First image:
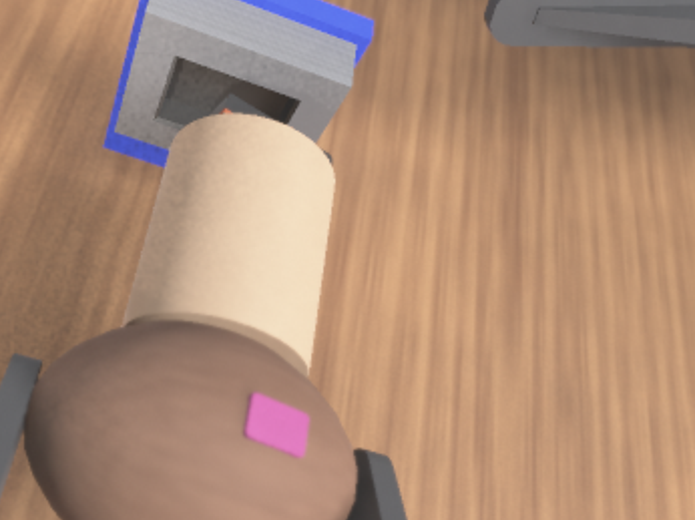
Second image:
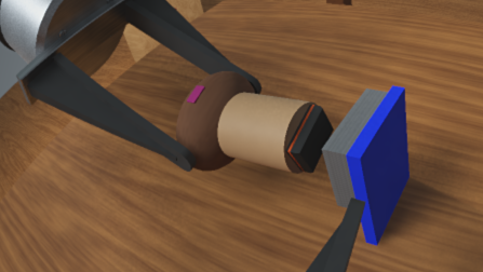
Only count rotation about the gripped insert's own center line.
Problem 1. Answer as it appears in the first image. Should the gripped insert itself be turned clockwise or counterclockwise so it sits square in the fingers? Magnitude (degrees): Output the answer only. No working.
15.6° counterclockwise
